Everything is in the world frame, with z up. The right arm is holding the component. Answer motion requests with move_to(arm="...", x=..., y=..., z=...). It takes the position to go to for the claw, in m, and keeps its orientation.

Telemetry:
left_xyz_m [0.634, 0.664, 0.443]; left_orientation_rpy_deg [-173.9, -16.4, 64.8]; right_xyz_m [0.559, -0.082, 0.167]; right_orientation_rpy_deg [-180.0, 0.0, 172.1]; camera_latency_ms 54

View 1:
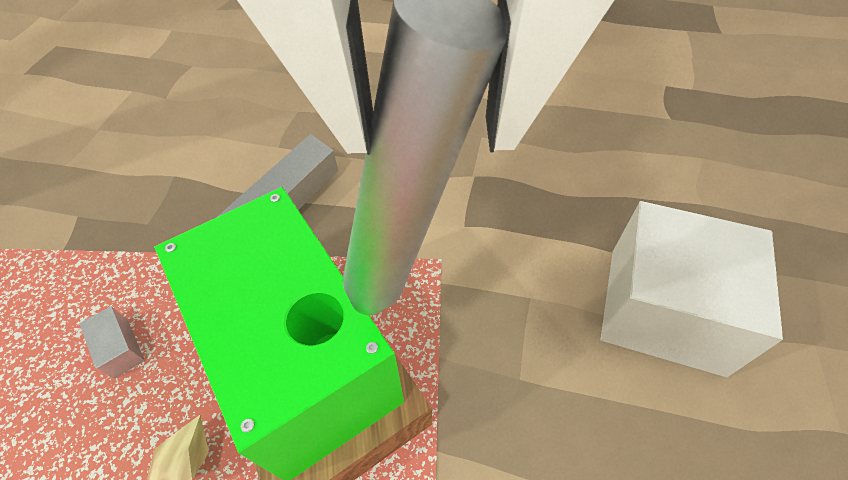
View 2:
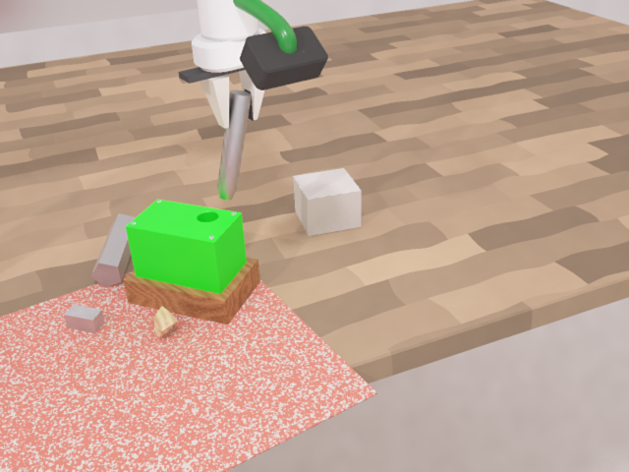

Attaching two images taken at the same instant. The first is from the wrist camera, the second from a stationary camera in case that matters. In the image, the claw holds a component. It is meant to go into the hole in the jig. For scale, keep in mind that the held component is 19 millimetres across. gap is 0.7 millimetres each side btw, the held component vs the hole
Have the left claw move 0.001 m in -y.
move_to(arm="left", x=0.634, y=0.663, z=0.443)
